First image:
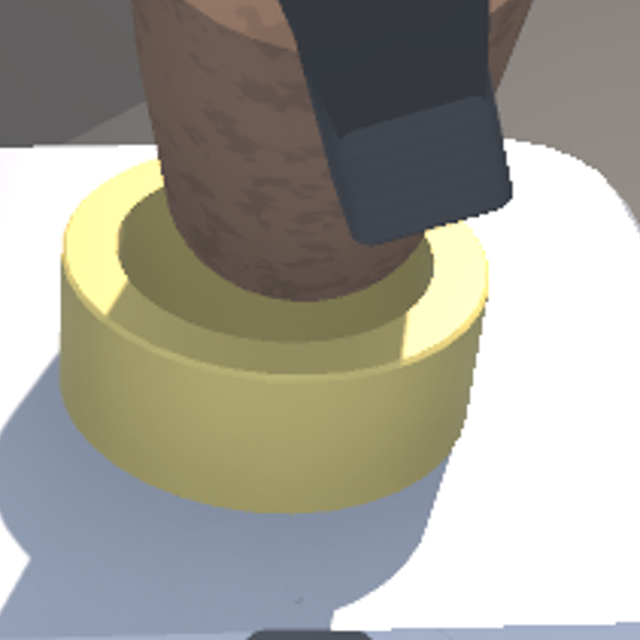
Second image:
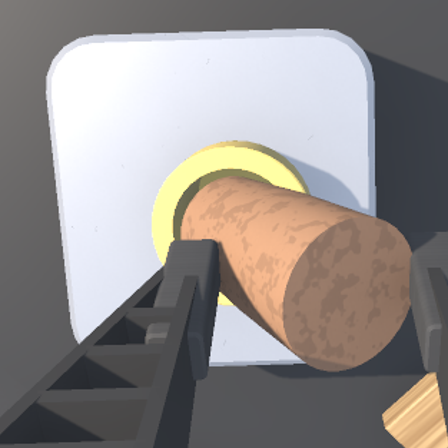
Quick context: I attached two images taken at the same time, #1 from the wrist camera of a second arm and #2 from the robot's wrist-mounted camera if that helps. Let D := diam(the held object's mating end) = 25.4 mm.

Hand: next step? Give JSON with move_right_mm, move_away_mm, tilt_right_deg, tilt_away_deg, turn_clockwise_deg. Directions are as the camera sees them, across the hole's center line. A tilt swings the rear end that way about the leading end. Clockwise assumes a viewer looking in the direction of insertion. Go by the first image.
{"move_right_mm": -1.6, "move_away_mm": -0.3, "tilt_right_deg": -1, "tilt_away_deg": 33, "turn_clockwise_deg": 0}
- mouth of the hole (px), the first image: [274, 248]
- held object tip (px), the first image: [300, 175]
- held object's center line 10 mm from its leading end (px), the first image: [308, 118]
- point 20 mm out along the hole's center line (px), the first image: [294, 33]
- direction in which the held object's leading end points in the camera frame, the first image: [0.08, 0.39, 0.92]
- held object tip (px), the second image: [229, 228]
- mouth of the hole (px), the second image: [232, 228]
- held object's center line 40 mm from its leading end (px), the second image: [339, 288]
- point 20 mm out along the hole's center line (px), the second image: [223, 249]
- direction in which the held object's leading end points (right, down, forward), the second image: [-0.55, -0.29, 0.79]
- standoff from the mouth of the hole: 7 mm
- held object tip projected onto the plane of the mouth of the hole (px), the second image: [232, 221]
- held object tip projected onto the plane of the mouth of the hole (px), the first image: [293, 248]
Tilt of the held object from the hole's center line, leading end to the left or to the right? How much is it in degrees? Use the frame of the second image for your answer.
left, 33°
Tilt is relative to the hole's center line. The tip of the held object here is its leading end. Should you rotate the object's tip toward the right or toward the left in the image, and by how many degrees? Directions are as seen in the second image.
Toward the right, 33°
